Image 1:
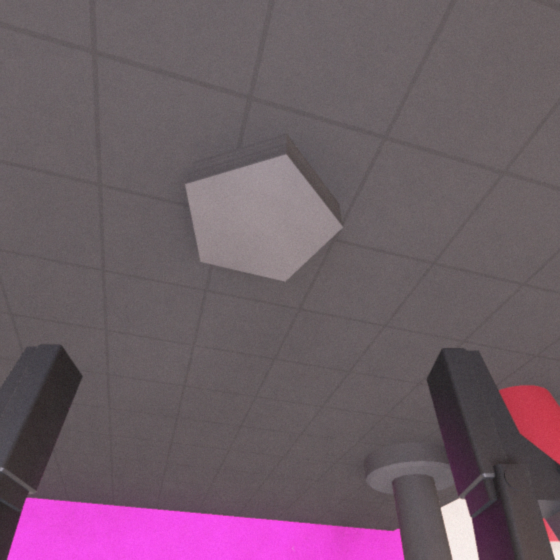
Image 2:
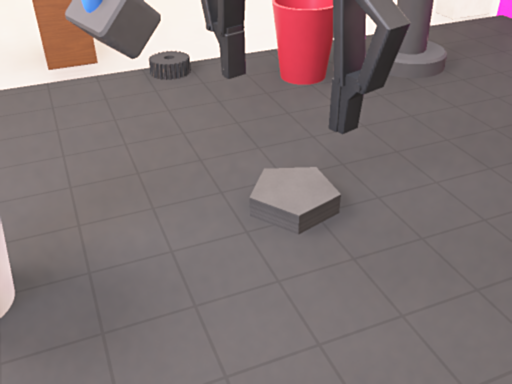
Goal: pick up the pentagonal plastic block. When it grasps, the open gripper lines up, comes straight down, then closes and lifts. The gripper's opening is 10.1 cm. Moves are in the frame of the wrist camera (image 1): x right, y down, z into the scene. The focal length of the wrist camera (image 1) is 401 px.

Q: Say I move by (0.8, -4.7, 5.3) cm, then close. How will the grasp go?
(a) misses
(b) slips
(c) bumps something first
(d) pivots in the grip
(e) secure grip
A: a

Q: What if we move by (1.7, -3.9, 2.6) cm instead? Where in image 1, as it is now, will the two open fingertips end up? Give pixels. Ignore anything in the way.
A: (160, 233) and (452, 234)

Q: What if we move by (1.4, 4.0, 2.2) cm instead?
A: (148, 465) and (448, 468)
